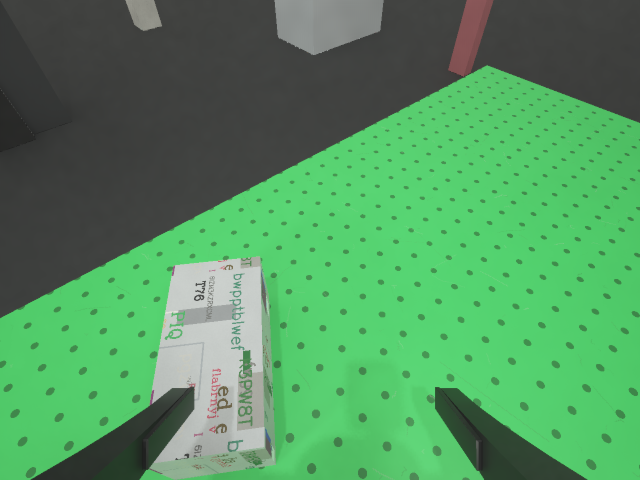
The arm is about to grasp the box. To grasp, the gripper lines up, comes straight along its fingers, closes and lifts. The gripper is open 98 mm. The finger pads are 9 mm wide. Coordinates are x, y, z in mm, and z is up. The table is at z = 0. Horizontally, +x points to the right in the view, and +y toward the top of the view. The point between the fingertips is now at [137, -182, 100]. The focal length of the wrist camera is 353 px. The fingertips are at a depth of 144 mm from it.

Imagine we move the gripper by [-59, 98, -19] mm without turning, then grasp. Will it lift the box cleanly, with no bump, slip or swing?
No

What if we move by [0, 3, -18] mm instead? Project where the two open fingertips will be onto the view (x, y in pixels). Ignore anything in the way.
[207, 402] and [423, 403]

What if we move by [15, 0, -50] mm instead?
[250, 426] and [440, 427]

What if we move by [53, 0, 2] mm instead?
[323, 395] and [567, 395]

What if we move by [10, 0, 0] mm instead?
[220, 397] and [460, 397]

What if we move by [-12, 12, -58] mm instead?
[207, 406] and [384, 406]

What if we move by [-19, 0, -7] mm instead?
[156, 401] and [386, 402]

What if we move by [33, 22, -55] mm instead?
[289, 386] and [462, 386]
